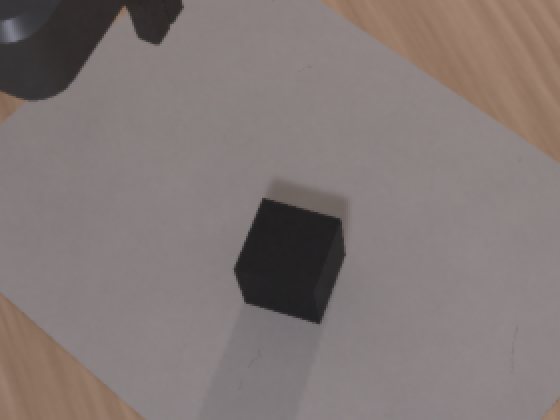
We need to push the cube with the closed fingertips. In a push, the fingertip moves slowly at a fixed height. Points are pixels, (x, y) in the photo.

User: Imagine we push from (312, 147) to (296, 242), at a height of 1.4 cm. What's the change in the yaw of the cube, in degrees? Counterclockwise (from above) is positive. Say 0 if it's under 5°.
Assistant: 0
